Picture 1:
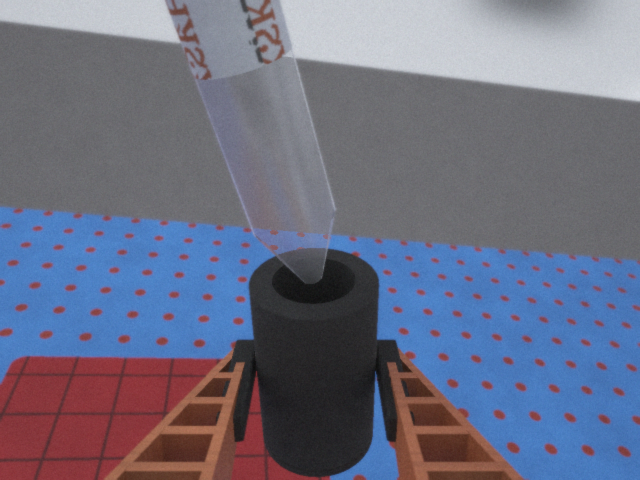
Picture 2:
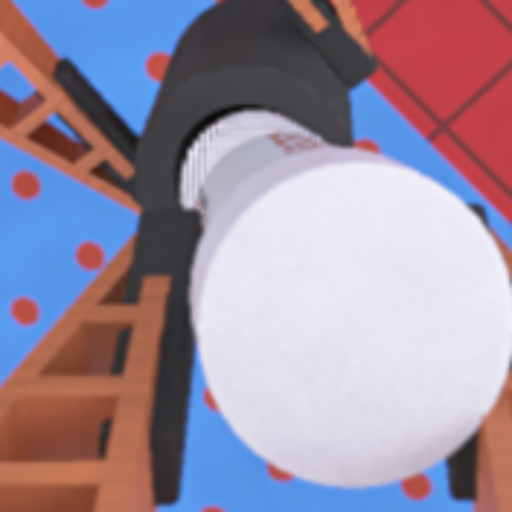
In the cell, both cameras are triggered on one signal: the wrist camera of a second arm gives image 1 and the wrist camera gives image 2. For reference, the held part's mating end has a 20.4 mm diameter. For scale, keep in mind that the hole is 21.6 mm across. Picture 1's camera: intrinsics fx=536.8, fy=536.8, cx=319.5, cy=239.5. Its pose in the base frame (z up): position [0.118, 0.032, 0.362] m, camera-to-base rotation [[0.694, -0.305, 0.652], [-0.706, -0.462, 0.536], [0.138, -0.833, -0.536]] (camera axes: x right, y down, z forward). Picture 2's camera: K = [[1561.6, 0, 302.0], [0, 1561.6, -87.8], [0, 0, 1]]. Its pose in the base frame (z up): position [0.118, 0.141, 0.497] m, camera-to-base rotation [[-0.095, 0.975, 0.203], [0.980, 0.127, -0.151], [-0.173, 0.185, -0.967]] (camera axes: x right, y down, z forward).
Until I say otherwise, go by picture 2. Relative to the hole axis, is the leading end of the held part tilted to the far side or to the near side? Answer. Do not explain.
Far side

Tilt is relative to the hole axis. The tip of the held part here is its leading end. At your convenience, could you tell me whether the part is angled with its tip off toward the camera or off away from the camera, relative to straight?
Away

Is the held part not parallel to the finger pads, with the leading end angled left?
Yes

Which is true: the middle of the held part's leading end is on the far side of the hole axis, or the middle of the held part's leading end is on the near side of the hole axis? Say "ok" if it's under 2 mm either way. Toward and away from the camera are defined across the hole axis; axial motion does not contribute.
ok

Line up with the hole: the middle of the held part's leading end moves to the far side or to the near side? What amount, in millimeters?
Far side, 0.5 mm

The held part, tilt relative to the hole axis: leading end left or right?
Left
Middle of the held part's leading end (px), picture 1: (312, 277)
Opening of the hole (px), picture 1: (313, 279)
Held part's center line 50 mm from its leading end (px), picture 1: (252, 90)
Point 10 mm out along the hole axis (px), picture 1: (312, 245)
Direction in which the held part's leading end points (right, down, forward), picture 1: [0.24, 0.81, 0.54]
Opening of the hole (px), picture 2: (245, 174)
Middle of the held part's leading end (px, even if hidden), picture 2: (245, 172)
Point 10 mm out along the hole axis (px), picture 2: (242, 196)
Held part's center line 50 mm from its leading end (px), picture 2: (277, 216)
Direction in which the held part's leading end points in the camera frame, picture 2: [-0.11, 0.06, 0.99]
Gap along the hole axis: 0.8 mm
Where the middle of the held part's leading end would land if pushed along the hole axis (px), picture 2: (245, 171)
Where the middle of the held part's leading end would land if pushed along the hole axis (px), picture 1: (312, 280)
